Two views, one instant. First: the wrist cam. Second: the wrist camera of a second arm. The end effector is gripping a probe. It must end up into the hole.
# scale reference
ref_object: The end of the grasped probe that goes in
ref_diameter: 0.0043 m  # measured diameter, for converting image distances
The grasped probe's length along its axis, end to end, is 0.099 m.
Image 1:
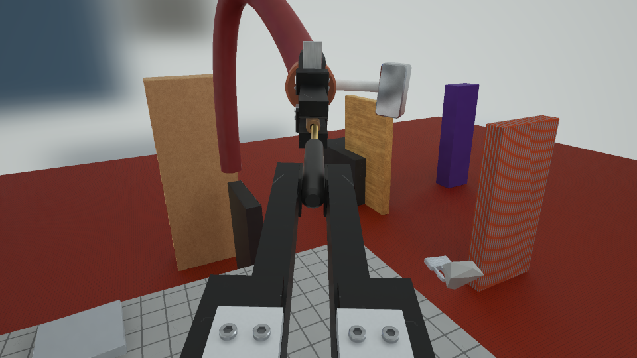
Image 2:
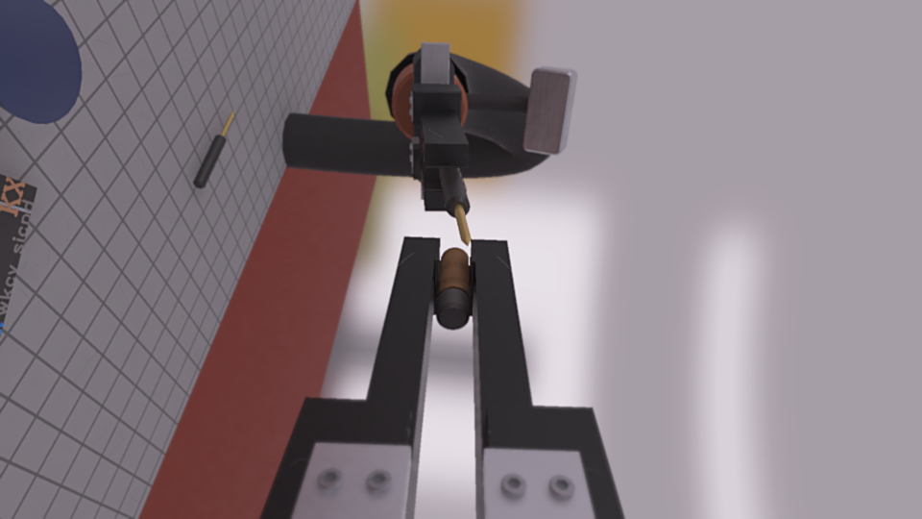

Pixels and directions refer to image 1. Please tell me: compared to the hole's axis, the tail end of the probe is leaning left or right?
Left
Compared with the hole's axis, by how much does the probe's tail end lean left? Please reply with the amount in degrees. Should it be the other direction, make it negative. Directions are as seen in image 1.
1.7
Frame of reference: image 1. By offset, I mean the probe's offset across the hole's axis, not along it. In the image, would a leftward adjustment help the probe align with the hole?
Yes
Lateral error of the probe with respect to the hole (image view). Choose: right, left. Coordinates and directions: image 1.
Right
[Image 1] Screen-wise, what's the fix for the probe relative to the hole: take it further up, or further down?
Take it further down on the screen.
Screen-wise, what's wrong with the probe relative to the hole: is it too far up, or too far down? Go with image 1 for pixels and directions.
It's too far up on the screen.
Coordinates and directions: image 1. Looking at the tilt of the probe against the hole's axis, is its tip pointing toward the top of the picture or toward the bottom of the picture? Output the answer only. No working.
Up
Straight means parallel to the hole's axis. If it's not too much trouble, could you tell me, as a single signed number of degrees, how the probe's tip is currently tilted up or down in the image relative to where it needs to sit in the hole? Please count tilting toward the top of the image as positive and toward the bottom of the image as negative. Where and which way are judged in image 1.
+6.0°
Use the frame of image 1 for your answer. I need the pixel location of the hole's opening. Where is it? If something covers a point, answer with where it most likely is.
[313, 127]
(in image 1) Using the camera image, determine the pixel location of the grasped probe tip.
[314, 124]
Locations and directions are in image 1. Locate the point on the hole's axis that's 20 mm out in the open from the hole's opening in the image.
[313, 134]
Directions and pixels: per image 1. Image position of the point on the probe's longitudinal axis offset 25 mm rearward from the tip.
[314, 137]
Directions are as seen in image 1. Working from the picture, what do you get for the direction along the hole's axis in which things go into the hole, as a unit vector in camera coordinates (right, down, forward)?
[-0.03, -0.38, 0.92]
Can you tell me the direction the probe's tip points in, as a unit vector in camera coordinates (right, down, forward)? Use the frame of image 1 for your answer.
[0.00, -0.48, 0.88]
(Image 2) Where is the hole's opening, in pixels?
[455, 259]
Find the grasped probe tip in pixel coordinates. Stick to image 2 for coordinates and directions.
[467, 245]
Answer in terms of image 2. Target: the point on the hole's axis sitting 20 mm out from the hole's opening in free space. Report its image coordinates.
[455, 234]
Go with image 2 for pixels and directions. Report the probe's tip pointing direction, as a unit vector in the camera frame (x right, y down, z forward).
[0.10, 0.45, -0.89]
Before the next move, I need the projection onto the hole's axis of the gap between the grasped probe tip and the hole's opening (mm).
9.0
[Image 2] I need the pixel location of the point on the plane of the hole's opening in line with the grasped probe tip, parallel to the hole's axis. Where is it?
[467, 257]
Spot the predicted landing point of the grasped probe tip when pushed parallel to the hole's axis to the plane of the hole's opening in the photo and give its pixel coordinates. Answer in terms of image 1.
[314, 120]
